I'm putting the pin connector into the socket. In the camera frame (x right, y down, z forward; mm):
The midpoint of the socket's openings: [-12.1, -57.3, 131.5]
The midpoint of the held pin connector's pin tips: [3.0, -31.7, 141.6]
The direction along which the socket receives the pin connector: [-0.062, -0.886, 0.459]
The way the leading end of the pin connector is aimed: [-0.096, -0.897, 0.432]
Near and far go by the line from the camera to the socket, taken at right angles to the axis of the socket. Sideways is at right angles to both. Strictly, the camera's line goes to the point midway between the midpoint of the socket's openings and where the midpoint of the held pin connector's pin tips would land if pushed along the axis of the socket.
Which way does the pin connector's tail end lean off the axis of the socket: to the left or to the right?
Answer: right
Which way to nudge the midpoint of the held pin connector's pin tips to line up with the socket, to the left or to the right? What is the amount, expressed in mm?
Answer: left, 13.6 mm
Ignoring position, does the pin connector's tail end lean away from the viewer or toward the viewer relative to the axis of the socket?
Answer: away
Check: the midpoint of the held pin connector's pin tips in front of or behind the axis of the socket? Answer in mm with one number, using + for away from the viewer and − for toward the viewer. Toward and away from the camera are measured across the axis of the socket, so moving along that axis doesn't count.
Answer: +21.0
